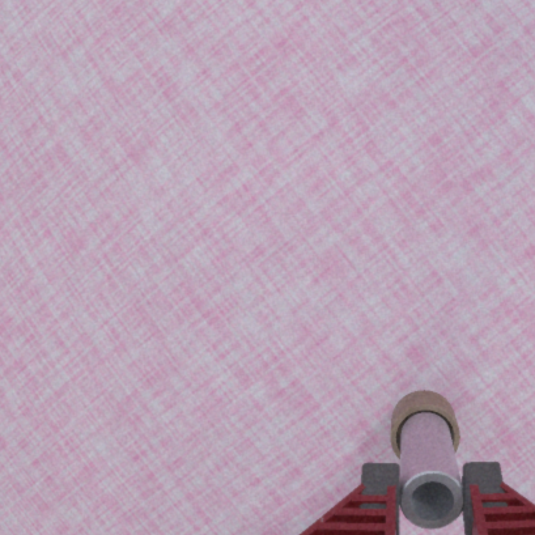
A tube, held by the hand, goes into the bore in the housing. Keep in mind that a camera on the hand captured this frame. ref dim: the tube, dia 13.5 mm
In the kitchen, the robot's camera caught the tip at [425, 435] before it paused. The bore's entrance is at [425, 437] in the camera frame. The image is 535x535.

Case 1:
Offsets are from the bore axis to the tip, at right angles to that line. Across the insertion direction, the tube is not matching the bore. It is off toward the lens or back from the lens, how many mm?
Toward the lens, 1.2 mm.

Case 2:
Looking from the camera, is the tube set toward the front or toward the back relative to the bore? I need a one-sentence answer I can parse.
It is set toward the front.

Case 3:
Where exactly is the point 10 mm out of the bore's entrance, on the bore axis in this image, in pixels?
[426, 448]

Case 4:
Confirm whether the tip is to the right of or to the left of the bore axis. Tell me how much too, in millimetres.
Right, 0.1 mm

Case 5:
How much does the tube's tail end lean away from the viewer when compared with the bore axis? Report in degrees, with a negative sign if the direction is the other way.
0

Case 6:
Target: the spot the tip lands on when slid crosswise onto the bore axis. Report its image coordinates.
[425, 439]

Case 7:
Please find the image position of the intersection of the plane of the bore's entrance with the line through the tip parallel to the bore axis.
[425, 433]

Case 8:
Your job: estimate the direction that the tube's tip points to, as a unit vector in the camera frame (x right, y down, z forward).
[0.01, 0.01, 1.00]

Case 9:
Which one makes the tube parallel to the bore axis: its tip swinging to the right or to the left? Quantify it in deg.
0°

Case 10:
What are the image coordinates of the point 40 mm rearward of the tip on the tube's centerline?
[430, 487]

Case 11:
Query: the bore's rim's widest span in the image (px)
59 px

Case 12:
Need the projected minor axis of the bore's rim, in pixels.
55 px

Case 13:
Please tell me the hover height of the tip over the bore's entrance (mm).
1.9 mm

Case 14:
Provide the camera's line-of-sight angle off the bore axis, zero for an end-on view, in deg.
17°

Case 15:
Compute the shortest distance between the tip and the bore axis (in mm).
1.2 mm
